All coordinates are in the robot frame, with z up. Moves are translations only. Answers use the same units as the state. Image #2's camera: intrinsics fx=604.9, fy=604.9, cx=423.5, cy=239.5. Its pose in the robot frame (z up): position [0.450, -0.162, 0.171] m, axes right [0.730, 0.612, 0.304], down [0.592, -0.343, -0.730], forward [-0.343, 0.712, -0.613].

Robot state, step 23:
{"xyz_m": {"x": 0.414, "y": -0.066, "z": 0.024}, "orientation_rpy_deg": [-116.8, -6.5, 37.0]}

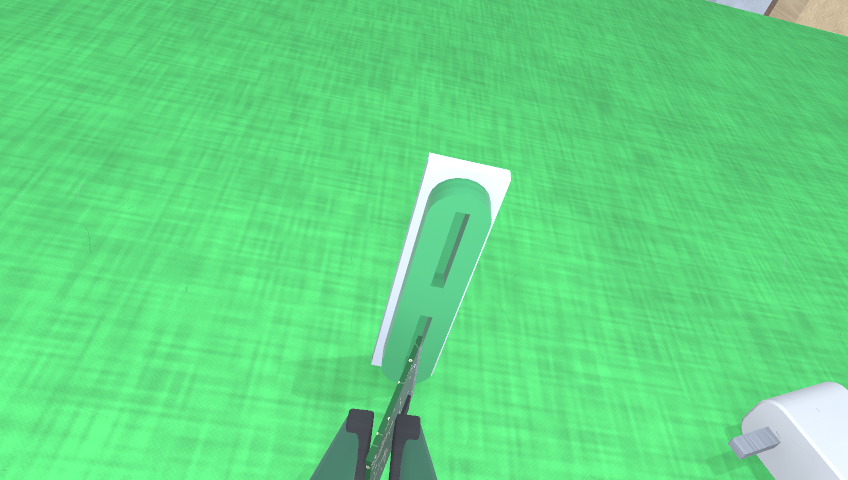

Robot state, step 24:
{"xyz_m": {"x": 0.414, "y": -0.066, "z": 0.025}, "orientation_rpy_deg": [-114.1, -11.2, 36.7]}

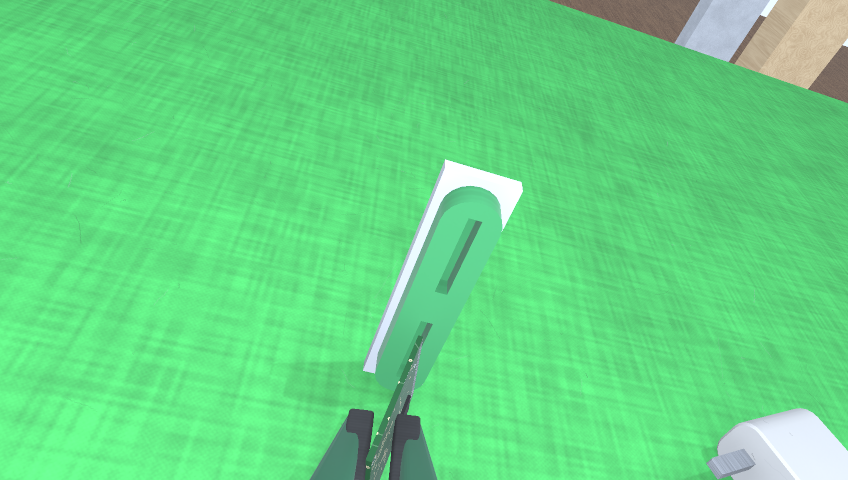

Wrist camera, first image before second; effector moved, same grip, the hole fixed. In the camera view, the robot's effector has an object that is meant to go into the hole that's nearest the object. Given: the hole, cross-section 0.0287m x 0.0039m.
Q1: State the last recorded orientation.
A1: [-114.1, -11.2, 36.7]
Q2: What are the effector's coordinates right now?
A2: {"x": 0.414, "y": -0.066, "z": 0.025}
